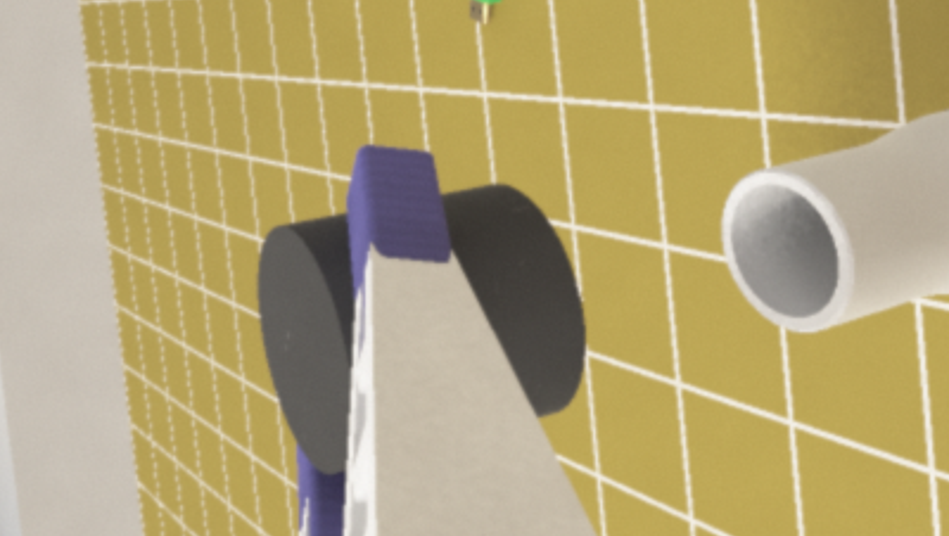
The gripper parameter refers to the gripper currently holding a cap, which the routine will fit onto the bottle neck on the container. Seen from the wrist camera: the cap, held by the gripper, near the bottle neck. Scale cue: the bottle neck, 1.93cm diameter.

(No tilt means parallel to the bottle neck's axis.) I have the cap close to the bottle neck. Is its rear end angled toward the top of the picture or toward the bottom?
Top
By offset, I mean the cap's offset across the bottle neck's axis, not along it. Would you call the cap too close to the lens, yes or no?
Yes
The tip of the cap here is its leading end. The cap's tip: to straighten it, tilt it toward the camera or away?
Away, by 6°.
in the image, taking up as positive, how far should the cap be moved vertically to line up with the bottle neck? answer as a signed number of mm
-2.6 mm
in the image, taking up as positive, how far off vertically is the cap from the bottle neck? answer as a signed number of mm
+2.6 mm
